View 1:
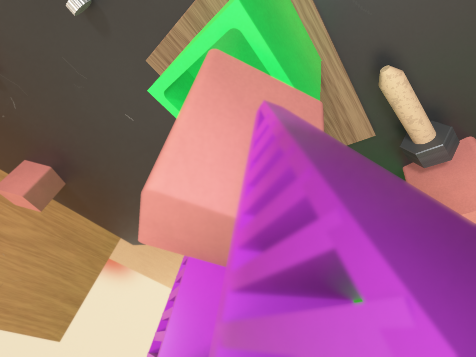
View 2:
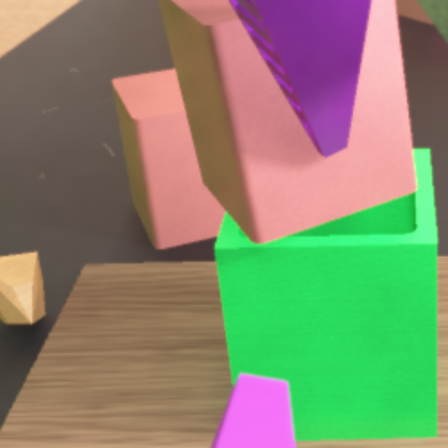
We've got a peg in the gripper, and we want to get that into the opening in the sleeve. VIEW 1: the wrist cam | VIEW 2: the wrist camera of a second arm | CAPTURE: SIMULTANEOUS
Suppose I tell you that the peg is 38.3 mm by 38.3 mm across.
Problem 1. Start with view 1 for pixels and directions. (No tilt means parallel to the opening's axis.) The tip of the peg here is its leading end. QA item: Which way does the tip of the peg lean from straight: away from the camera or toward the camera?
The tip leans 3° toward the camera.

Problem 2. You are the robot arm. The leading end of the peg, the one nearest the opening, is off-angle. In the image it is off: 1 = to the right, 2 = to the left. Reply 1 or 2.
2

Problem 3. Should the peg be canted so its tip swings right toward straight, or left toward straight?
Right

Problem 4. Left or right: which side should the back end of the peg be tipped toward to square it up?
Left

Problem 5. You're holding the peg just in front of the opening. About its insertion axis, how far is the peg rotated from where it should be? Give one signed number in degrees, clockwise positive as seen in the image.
-27°

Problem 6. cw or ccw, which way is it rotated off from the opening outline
ccw

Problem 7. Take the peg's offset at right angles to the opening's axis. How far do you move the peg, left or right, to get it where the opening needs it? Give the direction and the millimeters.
6.8 mm left

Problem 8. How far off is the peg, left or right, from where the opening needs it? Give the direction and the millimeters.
6.8 mm right
